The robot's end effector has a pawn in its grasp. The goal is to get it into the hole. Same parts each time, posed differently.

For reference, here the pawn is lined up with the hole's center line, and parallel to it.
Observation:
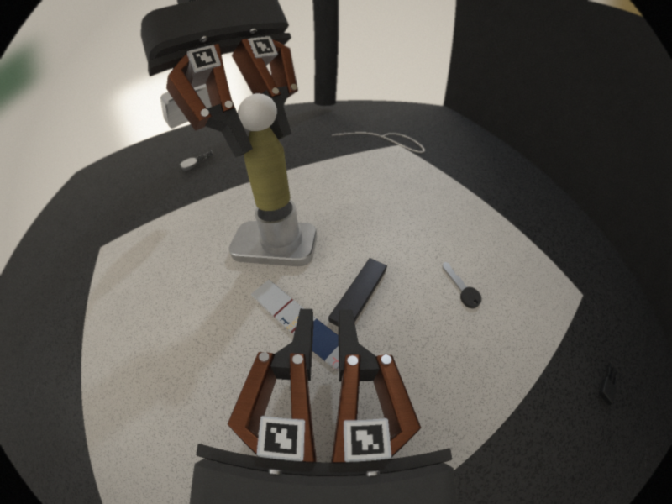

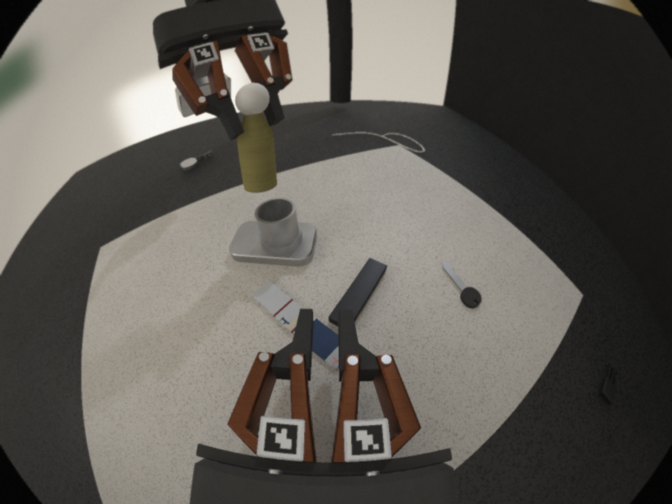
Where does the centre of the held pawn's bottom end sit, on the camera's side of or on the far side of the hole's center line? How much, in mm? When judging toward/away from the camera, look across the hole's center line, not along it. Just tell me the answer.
Far side, 16.2 mm

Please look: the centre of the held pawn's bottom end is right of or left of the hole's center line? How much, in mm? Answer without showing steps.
Left, 6.9 mm

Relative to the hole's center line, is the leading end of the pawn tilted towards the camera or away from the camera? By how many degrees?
Towards, 7°
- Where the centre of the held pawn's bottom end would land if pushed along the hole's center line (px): (264, 200)
